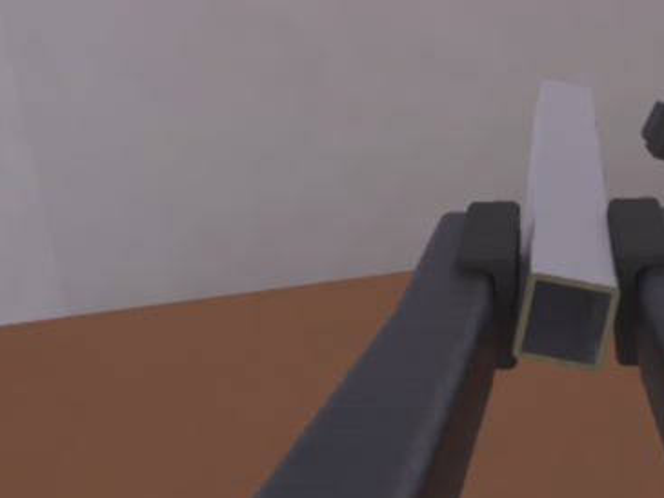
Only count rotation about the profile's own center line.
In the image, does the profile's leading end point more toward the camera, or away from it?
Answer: Away
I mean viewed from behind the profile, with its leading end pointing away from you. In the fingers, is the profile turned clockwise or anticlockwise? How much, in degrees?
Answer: Clockwise, 13 degrees
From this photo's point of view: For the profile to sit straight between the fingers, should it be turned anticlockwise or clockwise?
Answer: Anticlockwise
